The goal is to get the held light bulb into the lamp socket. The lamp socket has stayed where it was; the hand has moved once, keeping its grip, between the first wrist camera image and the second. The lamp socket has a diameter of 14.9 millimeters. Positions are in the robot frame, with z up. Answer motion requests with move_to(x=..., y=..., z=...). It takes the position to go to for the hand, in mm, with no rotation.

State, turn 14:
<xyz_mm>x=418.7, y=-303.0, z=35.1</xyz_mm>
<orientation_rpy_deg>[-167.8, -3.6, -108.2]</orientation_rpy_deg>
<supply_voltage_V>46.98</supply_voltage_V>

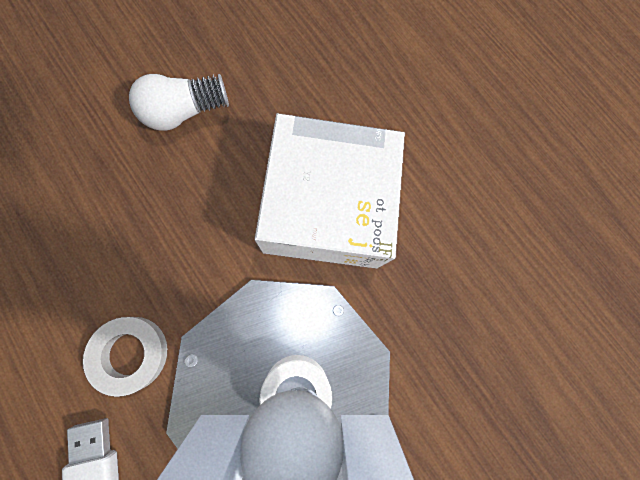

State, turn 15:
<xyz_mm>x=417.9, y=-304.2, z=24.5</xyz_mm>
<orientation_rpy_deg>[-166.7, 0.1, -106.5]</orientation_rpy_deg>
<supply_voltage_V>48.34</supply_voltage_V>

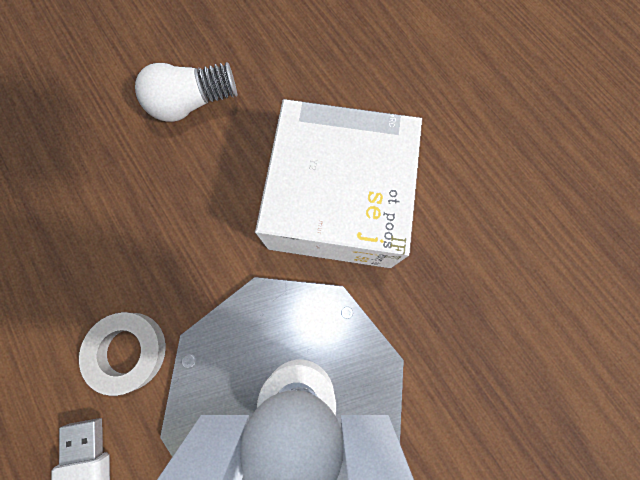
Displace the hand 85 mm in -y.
move_to(x=417.9, y=-389.2, z=24.5)

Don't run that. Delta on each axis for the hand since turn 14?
x=-0.8, y=-1.2, z=-10.6
